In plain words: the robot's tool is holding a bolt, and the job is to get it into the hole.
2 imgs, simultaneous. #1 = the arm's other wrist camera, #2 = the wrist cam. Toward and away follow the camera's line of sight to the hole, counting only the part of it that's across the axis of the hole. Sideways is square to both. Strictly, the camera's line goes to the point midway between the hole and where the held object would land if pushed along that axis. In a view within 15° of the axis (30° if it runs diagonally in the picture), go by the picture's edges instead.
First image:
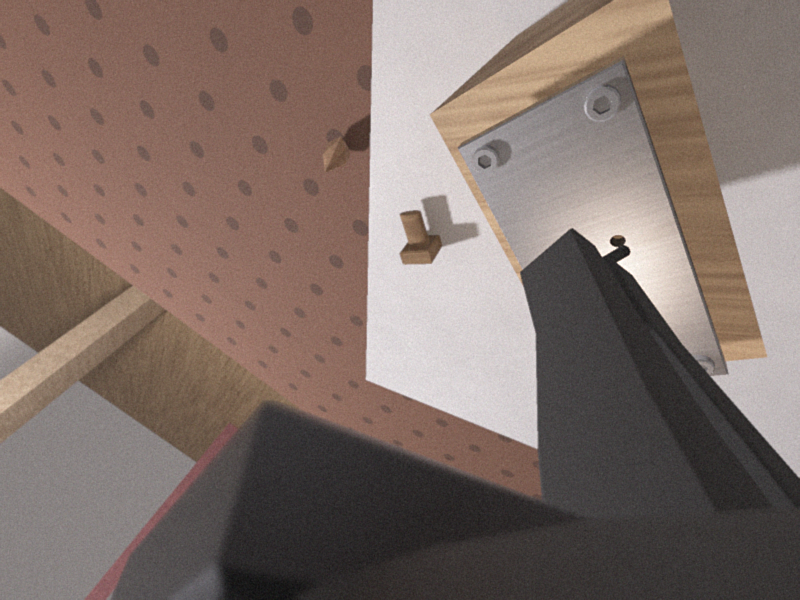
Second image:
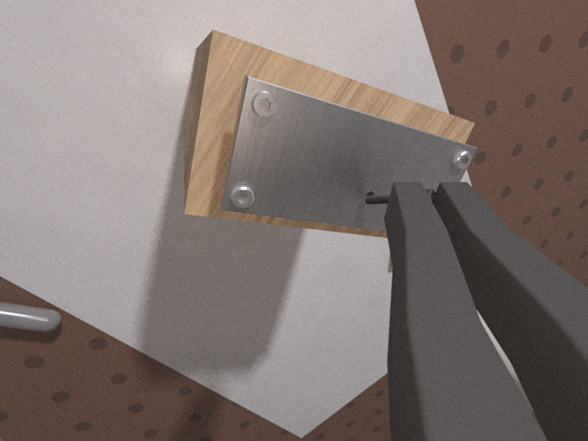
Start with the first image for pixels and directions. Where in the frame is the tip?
(625, 250)
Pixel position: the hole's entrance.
(617, 241)
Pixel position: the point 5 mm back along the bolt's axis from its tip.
(612, 257)
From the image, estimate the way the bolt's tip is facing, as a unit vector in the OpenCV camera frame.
[0.82, -0.39, 0.41]
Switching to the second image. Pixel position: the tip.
(367, 200)
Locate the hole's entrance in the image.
(370, 195)
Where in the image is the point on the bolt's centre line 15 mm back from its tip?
(408, 198)
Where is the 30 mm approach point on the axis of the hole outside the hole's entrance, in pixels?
(429, 237)
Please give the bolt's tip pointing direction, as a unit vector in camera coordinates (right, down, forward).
[-0.65, -0.01, 0.76]
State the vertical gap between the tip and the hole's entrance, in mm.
2.0
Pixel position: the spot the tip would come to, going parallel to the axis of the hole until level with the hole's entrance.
(364, 198)
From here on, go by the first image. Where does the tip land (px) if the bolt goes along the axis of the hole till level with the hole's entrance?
(625, 246)
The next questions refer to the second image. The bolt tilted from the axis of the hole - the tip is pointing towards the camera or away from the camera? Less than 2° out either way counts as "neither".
Towards
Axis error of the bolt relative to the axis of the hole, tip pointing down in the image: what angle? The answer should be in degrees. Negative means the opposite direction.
31
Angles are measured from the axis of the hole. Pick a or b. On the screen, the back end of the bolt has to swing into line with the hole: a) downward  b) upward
a
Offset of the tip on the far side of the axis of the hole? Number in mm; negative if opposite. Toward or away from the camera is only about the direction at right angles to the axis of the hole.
-1.4
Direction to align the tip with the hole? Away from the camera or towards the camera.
Away
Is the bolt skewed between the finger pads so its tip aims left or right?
Left
